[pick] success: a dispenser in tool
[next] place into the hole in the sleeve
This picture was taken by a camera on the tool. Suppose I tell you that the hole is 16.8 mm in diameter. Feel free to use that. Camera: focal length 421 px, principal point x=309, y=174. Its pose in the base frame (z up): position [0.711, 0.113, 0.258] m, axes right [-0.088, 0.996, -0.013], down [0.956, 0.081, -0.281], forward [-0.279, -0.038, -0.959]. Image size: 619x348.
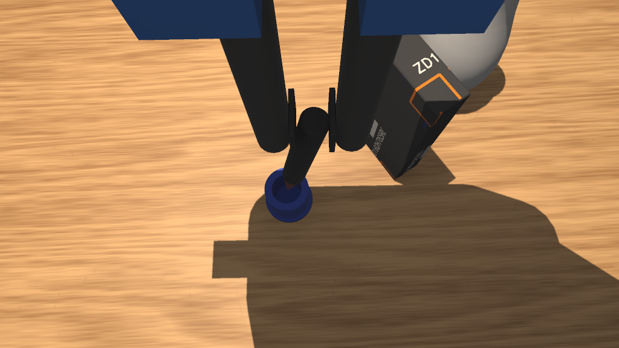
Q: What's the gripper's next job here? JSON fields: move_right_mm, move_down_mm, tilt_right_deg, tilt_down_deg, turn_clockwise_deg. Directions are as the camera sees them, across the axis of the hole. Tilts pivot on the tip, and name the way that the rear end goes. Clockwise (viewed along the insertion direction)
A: {"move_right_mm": -1.7, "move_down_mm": -2.2, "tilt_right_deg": -10, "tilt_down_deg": 2, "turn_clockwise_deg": 0}
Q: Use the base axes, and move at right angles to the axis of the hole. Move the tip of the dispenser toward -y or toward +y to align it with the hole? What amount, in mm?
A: 1.9 mm -y
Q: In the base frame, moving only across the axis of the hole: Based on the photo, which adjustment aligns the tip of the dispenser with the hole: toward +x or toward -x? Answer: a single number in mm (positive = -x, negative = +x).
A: +2.1
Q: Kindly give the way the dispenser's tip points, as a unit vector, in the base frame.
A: [0.05, -0.17, -0.98]
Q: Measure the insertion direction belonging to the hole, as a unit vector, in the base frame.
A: [0.00, 0.00, -1.00]
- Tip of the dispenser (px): x=288, y=187
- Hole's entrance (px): x=286, y=188
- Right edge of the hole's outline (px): x=301, y=188
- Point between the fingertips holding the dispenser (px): x=312, y=130
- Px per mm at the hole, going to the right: 1.8
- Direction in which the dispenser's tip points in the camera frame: [-0.16, 0.31, 0.94]
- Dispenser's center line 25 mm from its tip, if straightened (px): x=285, y=174
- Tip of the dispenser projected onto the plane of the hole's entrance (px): x=289, y=192
